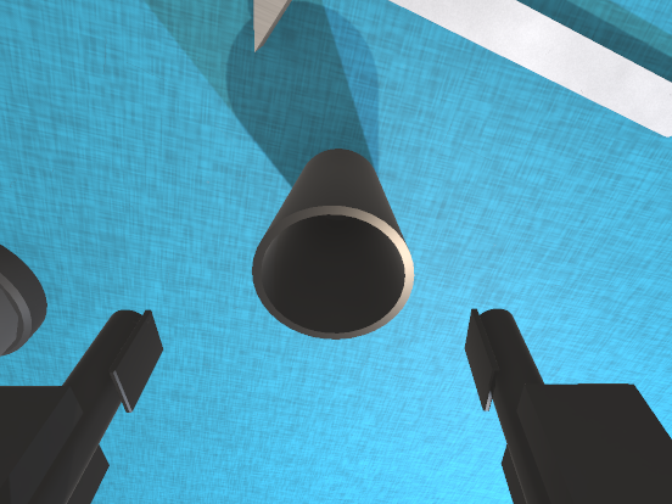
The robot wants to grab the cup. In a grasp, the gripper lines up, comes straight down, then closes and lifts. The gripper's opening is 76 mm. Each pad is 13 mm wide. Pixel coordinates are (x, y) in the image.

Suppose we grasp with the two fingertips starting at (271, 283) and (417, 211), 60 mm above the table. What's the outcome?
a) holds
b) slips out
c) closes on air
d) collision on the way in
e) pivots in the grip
a
